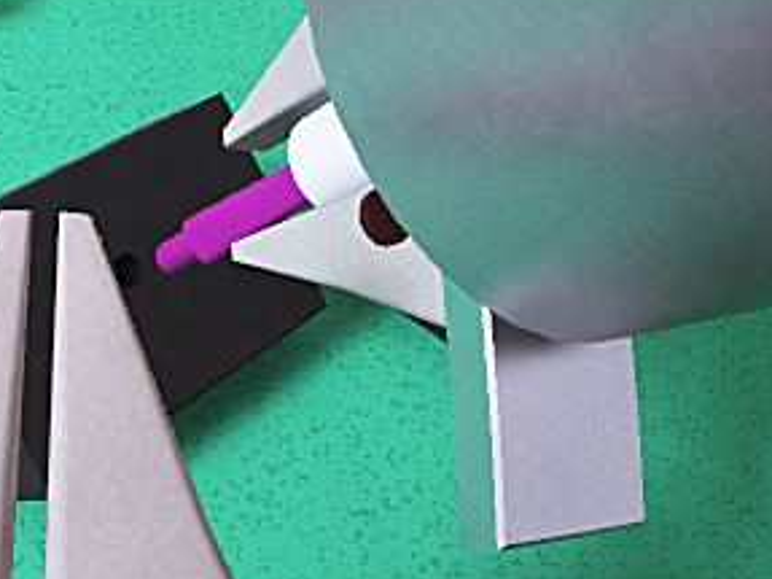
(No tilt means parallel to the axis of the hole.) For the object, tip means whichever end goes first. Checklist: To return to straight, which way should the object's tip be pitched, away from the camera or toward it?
The tip should be pitched 2° away from the camera.
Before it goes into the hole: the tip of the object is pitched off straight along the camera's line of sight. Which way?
Toward the lens
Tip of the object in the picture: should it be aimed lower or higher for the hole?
higher
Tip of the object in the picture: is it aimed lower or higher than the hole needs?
lower
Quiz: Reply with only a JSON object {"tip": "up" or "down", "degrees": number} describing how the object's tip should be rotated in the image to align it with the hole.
{"tip": "up", "degrees": 6}
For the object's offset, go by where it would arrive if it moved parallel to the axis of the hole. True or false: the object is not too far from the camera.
False
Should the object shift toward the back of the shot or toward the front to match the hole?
Toward the front
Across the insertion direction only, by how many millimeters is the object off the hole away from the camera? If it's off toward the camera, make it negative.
+1.9 mm
